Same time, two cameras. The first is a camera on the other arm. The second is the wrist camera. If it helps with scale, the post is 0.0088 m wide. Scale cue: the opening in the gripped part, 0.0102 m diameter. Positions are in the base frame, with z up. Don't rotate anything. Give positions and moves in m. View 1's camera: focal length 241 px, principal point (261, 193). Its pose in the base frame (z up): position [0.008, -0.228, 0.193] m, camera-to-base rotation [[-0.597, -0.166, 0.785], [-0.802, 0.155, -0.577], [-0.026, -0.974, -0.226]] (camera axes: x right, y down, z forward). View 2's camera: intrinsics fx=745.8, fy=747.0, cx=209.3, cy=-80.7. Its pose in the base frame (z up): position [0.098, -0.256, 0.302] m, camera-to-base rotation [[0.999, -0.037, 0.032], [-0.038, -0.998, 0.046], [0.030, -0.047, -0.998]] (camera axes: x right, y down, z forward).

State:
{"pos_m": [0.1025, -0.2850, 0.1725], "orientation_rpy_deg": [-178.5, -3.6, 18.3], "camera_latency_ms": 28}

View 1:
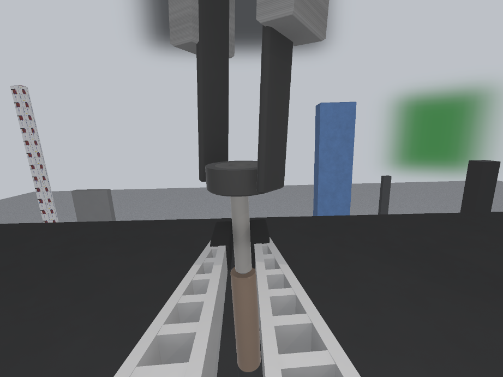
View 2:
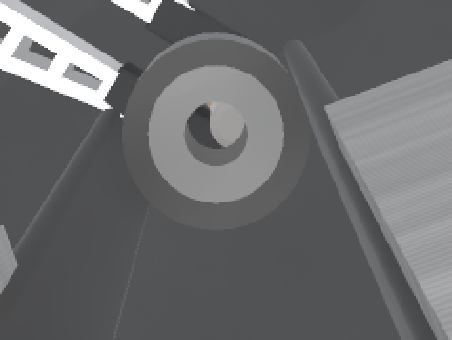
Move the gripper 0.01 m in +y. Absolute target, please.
[0.1025, -0.2750, 0.1725]
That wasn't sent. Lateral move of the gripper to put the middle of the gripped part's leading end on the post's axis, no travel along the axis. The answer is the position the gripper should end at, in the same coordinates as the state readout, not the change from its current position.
[0.1057, -0.2862, 0.1727]
